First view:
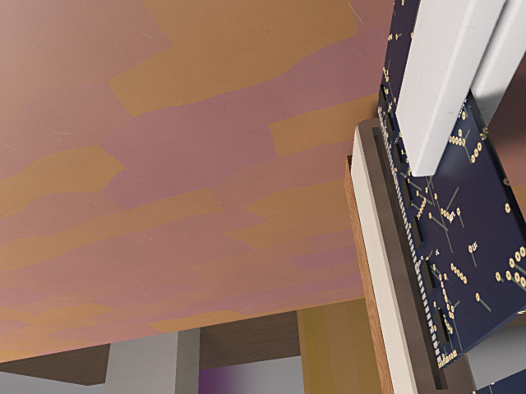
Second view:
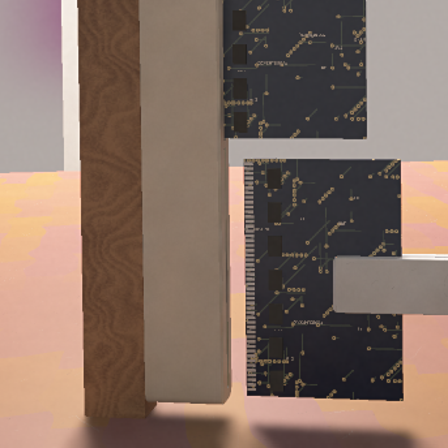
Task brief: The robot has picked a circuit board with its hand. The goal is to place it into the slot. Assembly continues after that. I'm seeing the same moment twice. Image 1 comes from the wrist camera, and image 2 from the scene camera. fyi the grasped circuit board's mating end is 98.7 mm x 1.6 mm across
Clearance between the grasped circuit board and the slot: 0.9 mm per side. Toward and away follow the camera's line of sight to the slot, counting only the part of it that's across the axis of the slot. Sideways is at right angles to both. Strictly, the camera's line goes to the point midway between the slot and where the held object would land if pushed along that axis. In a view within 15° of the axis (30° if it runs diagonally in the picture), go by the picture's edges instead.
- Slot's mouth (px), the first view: [402, 234]
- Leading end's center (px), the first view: [404, 214]
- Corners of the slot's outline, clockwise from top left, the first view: [371, 129], [380, 128], [447, 385], [435, 386]
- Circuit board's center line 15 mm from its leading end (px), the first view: [413, 191]
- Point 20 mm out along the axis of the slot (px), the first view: [413, 205]
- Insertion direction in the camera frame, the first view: [0.12, 0.53, 0.84]
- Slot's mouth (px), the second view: [226, 267]
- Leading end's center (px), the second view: [245, 277]
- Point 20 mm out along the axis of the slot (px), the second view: [274, 269]
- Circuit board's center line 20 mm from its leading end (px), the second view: [293, 278]
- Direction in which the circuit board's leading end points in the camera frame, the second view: [-0.99, 0.01, 0.16]
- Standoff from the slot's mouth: 7.9 mm
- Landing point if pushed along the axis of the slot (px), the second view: [226, 276]
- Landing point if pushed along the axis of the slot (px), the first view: [401, 225]

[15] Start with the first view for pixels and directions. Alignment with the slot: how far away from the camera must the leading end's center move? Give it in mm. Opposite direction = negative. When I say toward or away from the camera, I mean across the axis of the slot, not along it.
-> -3.3

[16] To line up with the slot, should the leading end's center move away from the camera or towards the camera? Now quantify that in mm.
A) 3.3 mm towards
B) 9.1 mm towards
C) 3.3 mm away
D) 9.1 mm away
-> A

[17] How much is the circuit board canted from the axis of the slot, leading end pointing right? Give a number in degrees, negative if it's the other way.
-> 0

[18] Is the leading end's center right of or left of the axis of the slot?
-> Left

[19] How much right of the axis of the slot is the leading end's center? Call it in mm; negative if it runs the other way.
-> -1.6

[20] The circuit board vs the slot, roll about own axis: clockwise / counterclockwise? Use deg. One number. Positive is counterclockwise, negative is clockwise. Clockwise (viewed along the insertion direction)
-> -1

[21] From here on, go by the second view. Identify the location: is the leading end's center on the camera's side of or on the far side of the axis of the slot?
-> Far side
